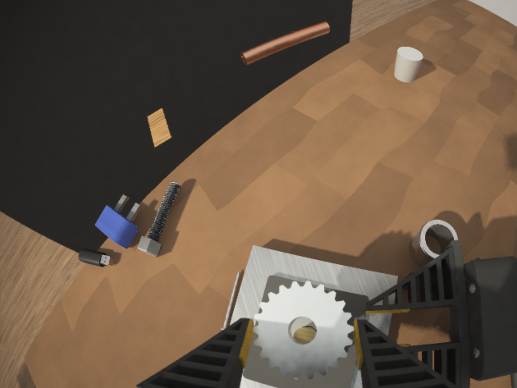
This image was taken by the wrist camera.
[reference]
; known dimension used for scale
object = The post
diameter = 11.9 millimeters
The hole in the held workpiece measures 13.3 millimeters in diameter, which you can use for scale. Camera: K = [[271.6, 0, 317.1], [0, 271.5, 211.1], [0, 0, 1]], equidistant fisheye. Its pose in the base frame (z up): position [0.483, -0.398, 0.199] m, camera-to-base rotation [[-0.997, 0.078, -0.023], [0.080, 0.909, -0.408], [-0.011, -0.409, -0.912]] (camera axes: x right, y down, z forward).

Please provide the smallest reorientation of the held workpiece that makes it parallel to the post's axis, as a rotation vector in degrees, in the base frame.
[0, -2, 0]
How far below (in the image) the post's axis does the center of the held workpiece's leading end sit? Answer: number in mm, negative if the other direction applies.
-4
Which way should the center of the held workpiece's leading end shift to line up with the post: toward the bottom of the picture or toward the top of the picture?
Down
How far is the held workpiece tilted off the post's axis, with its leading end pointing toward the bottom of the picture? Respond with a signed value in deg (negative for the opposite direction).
-0.1
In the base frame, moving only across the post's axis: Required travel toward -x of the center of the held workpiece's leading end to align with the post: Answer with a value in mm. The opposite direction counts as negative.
0
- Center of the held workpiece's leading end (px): (304, 330)
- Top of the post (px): (304, 338)
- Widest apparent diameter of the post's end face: 23 px
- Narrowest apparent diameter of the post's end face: 22 px
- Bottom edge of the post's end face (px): (304, 349)
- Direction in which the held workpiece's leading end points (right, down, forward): [0.05, 0.41, 0.91]
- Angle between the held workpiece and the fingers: 44.7°
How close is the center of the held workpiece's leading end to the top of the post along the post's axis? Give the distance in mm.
Hard to tell from nearly end-on: probably 0 to 8 mm. A side view would help.
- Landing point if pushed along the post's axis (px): (304, 329)
